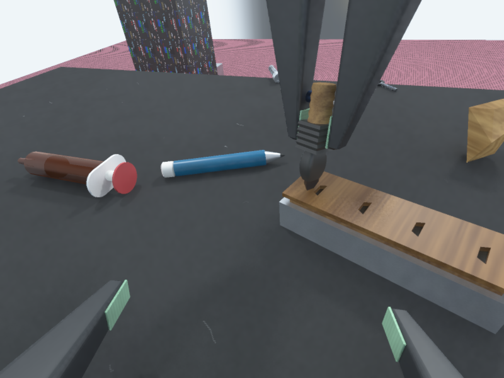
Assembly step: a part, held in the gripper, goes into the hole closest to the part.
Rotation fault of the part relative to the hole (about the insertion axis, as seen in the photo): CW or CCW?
CW
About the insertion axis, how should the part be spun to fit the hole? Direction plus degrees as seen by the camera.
CCW 11°
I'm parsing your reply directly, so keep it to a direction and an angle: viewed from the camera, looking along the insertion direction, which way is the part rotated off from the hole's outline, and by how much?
clockwise 11°
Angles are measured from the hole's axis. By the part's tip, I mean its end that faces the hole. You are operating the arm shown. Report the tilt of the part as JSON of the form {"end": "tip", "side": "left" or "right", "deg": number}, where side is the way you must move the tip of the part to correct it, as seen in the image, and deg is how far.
{"end": "tip", "side": "right", "deg": 5}
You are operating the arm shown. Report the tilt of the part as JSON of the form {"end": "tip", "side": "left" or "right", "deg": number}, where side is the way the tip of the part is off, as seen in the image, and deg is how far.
{"end": "tip", "side": "left", "deg": 5}
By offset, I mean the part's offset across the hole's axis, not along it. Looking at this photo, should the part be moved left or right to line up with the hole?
It should be moved right.
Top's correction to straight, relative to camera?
13° toward the camera.
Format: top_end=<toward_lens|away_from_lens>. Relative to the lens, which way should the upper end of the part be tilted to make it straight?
top_end=toward_lens
